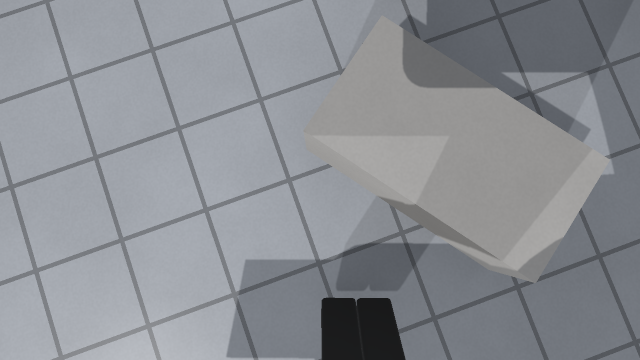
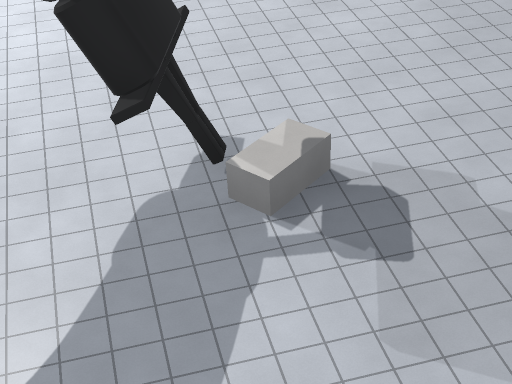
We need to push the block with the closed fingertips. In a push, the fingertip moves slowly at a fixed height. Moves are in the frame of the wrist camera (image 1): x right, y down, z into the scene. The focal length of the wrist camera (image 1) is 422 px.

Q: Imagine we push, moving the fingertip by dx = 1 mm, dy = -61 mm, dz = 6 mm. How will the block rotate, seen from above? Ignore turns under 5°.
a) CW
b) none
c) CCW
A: a
